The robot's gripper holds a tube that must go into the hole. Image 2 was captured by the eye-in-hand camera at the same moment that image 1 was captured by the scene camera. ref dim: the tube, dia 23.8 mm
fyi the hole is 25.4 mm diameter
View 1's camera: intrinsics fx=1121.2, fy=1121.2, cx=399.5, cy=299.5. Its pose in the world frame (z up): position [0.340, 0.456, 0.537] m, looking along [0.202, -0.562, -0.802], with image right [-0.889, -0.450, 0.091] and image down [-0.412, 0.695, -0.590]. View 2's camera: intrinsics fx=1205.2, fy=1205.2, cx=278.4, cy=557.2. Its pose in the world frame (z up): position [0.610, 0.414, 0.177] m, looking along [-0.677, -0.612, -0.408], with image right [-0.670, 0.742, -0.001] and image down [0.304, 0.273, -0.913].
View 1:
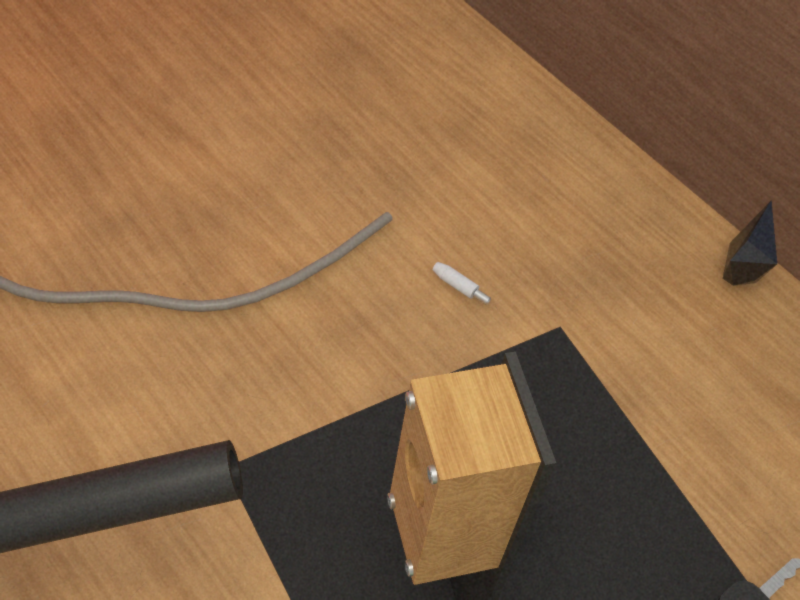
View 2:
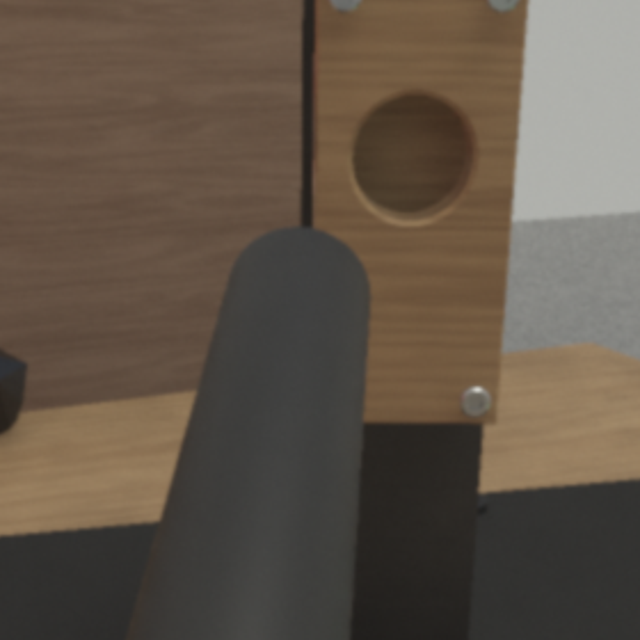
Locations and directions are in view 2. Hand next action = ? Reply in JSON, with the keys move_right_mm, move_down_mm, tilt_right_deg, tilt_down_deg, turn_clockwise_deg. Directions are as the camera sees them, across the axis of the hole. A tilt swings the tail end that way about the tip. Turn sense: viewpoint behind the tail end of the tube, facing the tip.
{"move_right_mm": 23.6, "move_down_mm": -14.8, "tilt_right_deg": 4, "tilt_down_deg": -13, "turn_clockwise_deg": 0}
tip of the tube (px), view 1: x=234, y=469
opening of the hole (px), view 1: x=414, y=474
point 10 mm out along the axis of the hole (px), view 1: x=389, y=479
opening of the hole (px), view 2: x=413, y=159
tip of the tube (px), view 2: x=298, y=295
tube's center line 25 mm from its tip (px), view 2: x=286, y=369
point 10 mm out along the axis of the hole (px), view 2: x=417, y=164
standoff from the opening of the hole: 66 mm
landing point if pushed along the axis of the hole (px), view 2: x=299, y=231
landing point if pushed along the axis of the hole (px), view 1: x=396, y=440
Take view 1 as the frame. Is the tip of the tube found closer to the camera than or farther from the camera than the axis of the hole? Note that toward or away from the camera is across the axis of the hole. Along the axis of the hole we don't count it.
farther
